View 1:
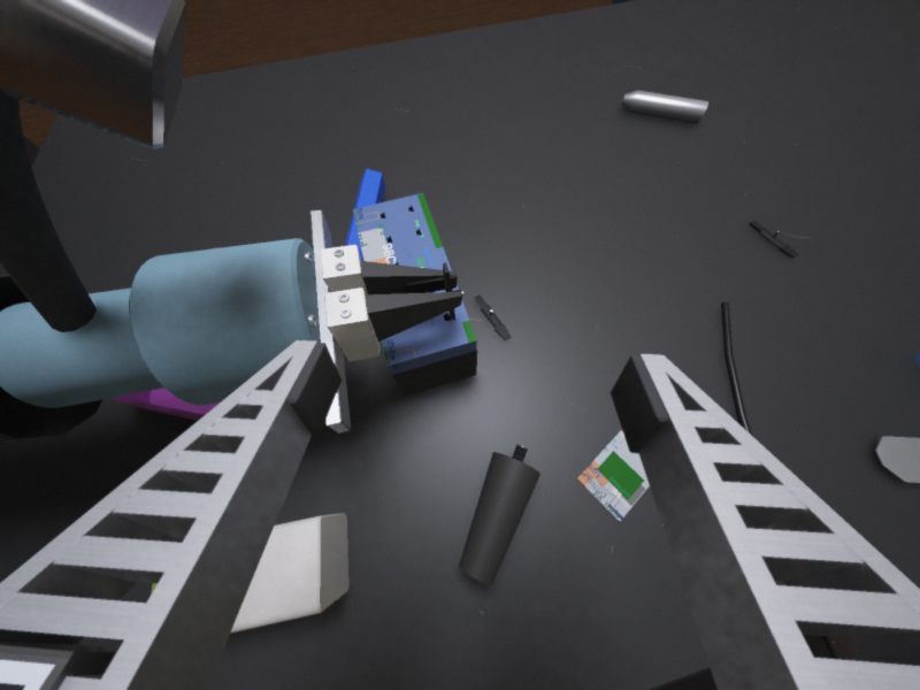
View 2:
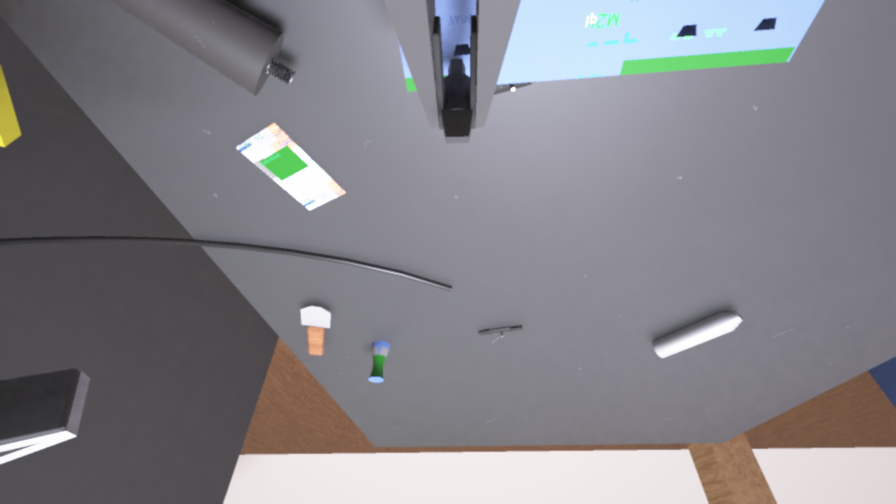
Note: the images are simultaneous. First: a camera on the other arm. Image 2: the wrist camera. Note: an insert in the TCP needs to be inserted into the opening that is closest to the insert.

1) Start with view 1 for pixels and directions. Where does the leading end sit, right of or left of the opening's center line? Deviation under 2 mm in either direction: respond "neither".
Right

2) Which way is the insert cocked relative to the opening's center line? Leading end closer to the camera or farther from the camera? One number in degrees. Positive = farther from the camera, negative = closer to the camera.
0

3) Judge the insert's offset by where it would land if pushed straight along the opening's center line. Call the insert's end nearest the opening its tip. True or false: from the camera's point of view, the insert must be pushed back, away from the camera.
True

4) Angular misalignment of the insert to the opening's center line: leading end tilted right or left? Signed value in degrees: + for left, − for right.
-1

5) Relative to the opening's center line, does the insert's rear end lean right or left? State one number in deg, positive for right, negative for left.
-1

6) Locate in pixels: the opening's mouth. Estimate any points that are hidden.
(446, 317)

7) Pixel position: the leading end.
(452, 316)

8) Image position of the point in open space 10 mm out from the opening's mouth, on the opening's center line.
(445, 308)

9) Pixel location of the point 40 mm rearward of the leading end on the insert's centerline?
(446, 275)

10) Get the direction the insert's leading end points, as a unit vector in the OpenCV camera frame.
[0.04, 0.43, 0.90]

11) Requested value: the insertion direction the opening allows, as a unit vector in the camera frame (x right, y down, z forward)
[0.03, 0.43, 0.90]

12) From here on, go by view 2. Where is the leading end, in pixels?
(456, 63)

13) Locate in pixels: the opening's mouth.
(462, 49)

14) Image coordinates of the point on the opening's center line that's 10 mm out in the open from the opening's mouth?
(462, 62)

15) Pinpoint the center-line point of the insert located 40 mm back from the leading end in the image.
(457, 126)

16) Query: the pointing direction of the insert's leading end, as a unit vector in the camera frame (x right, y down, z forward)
[0.00, -0.75, 0.66]

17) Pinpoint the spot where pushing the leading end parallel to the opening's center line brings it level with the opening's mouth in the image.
(456, 60)

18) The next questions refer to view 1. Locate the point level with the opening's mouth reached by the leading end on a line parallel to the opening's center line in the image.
(452, 318)
